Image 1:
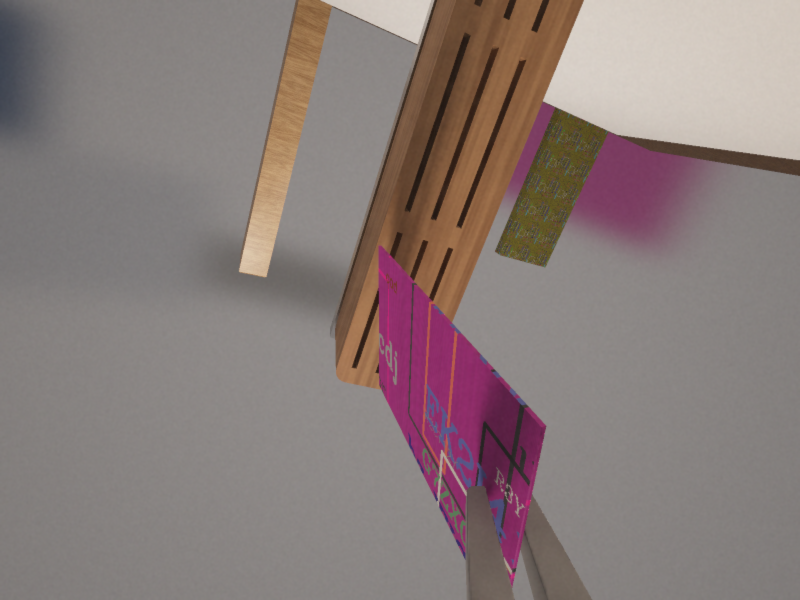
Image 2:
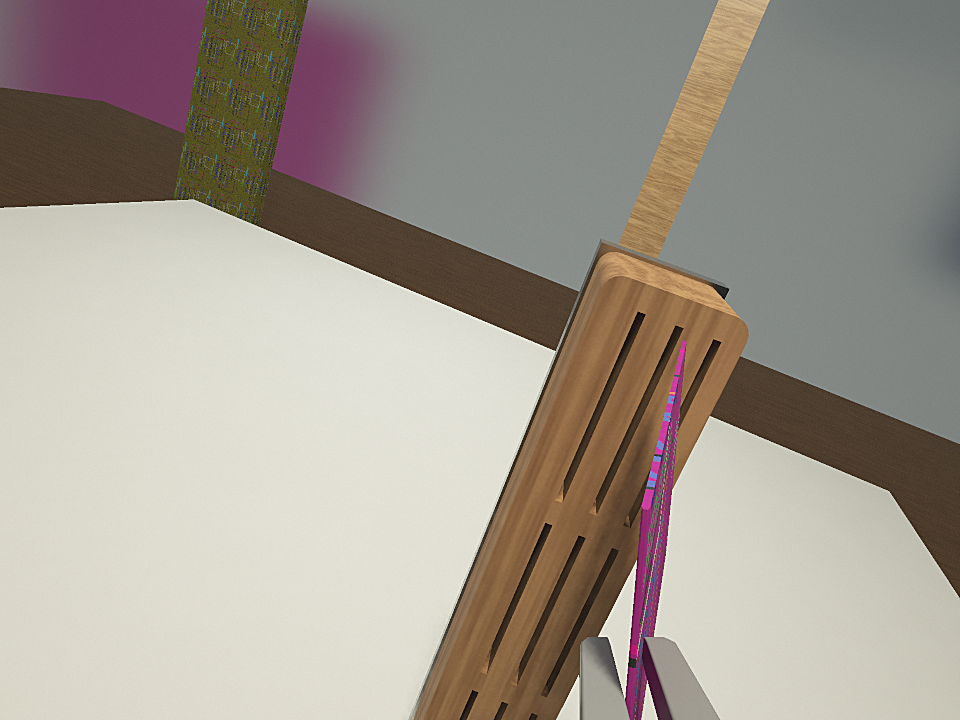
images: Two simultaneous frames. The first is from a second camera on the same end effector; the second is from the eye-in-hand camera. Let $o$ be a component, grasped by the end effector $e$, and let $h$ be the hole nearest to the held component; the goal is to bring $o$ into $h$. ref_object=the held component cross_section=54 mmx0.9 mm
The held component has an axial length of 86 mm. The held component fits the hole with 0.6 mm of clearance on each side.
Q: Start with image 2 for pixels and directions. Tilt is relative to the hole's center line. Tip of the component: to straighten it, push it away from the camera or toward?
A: Toward
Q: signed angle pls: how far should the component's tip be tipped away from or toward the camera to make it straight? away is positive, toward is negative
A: -7°
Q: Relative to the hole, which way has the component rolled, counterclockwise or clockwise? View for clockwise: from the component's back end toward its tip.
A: Counterclockwise
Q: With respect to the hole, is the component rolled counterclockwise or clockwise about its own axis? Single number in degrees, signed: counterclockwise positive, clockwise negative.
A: +19
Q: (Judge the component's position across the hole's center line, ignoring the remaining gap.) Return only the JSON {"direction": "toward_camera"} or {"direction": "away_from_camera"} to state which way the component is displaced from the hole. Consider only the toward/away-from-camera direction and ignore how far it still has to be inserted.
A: {"direction": "toward_camera"}
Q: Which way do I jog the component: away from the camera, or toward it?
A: away
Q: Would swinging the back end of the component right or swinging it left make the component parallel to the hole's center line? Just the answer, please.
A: Right
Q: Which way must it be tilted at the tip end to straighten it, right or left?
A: left
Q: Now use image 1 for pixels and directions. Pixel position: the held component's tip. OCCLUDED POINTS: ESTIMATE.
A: [379, 320]
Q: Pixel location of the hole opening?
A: [375, 304]
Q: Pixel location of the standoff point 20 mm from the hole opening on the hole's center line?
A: [381, 329]
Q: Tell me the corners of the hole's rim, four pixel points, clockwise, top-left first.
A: [396, 232], [402, 234], [356, 368], [351, 367]
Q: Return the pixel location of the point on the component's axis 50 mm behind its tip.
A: [438, 414]
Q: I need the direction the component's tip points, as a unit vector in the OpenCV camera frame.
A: [-0.33, -0.42, 0.84]
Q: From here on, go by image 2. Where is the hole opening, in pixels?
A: [669, 438]
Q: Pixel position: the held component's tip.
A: [673, 452]
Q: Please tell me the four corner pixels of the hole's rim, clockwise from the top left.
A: [712, 340], [721, 343], [630, 527], [623, 524]
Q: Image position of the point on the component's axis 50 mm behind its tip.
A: [654, 560]
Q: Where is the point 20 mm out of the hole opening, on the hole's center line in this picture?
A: [680, 476]
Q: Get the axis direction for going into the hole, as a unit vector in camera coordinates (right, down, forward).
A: [0.14, -0.30, 0.94]
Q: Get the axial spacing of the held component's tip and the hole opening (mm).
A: 11 mm
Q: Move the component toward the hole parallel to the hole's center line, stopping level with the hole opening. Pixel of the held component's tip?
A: [668, 433]
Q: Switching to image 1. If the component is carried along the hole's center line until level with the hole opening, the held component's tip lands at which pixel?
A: [377, 307]
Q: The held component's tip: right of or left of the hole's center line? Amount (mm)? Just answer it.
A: 0 mm
